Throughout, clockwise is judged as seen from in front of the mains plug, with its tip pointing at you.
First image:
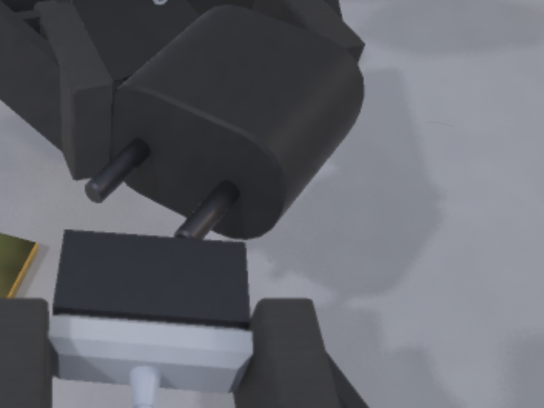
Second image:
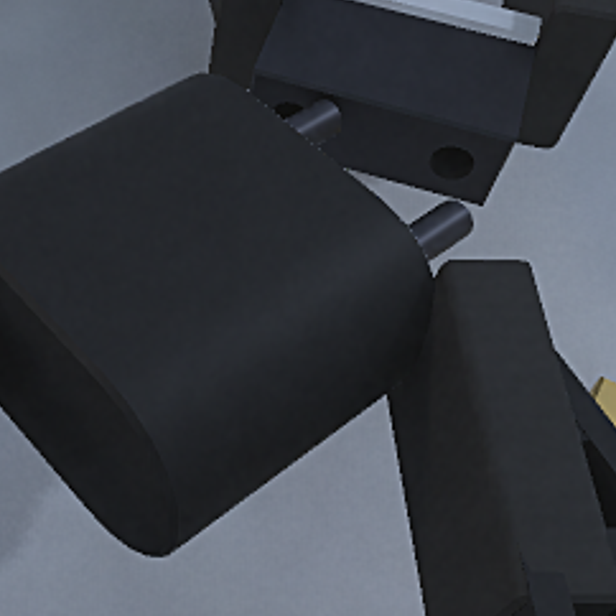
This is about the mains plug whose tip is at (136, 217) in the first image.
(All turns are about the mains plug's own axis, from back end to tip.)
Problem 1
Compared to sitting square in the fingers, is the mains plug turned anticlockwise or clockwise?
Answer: anticlockwise
